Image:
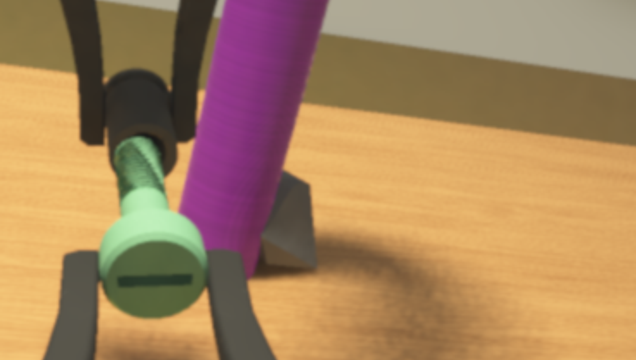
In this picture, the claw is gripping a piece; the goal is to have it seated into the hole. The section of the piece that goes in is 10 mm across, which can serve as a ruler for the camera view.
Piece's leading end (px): (136, 157)
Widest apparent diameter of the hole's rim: 47 px
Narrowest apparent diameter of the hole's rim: 41 px
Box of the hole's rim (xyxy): [120, 134, 166, 175]

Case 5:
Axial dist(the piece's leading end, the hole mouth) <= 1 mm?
No
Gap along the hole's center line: 17.1 mm
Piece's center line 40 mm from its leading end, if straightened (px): (152, 264)
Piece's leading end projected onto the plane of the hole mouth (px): (131, 122)

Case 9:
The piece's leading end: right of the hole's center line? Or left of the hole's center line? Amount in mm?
Left, 1.6 mm

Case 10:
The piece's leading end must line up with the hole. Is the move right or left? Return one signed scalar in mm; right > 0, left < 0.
1.6

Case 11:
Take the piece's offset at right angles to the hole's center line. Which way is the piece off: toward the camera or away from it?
Toward the camera, 9.2 mm.
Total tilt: 0 deg
